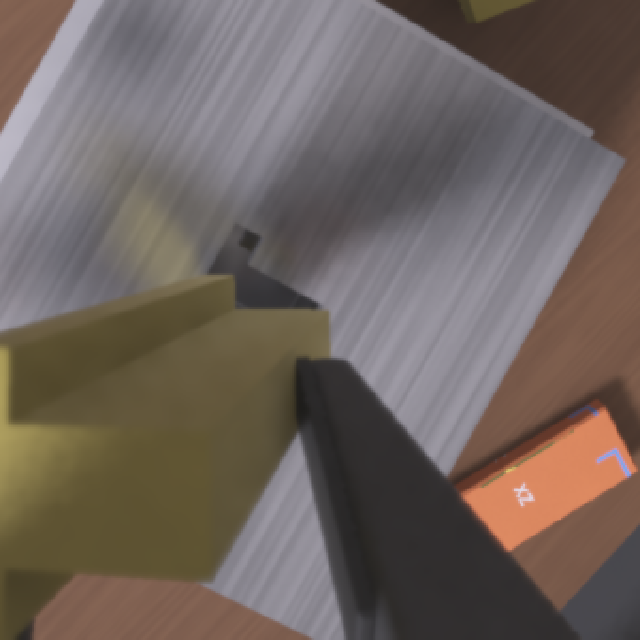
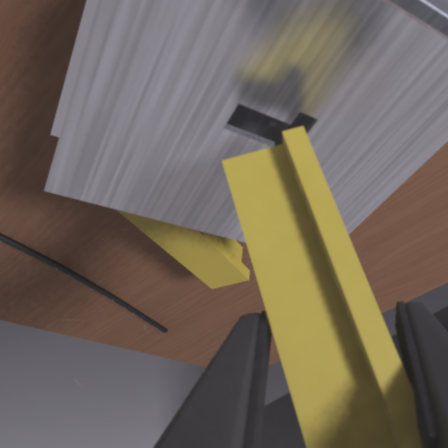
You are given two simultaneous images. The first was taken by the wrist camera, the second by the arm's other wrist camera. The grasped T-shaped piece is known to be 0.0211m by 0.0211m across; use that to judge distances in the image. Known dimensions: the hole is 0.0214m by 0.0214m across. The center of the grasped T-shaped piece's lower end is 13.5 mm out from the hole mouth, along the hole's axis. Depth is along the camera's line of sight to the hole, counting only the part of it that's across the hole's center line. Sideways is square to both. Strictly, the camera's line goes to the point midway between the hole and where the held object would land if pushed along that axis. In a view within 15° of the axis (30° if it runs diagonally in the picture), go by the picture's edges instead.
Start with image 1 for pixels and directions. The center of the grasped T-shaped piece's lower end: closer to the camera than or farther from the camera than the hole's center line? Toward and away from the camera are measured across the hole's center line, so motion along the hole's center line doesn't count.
farther
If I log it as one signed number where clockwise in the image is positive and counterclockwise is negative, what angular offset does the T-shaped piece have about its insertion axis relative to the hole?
-31°
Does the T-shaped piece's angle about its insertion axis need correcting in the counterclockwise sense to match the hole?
No.
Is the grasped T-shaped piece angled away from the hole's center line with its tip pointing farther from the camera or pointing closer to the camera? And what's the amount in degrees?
farther, 18 deg
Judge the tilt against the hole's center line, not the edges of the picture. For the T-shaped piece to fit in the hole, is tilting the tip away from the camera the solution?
No
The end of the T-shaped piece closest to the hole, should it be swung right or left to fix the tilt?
It should be swung left.
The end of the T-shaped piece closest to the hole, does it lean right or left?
It leans right.
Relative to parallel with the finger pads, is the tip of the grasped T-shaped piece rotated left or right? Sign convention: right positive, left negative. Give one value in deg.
18
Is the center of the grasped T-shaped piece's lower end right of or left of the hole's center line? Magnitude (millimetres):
left, 1 mm
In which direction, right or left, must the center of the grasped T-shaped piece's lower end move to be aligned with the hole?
right
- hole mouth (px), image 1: [257, 303]
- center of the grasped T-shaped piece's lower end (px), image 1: [266, 340]
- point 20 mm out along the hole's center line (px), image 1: [274, 342]
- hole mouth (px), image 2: [266, 130]
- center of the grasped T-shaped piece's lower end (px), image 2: [265, 159]
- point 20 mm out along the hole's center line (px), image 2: [262, 183]
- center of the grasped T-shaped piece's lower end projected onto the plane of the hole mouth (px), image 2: [267, 124]
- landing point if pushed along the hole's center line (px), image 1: [255, 314]
